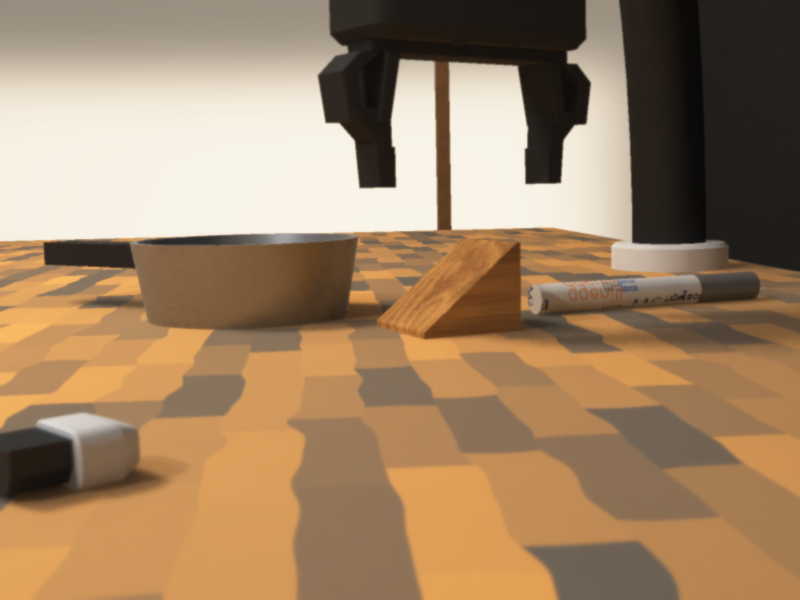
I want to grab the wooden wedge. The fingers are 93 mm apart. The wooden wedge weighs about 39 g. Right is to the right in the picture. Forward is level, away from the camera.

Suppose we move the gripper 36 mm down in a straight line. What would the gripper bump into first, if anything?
Nothing
